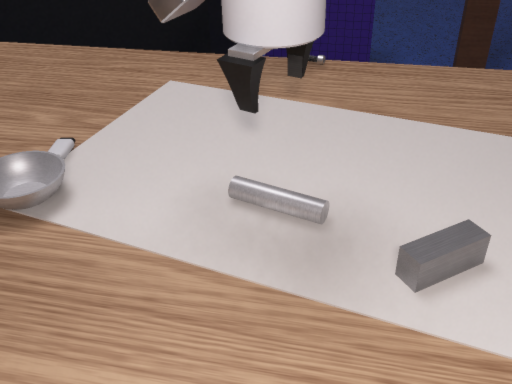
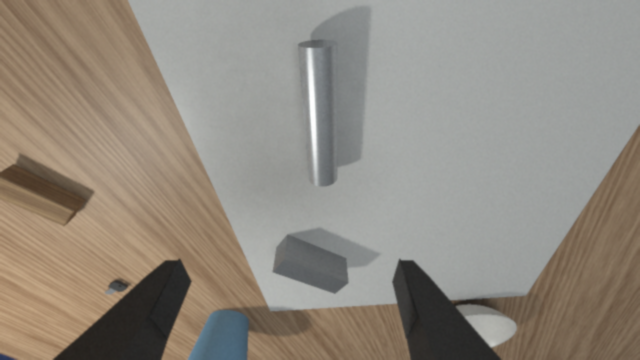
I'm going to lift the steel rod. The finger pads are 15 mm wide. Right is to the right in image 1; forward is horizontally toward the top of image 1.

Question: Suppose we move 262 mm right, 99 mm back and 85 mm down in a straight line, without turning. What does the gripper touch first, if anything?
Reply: Nothing
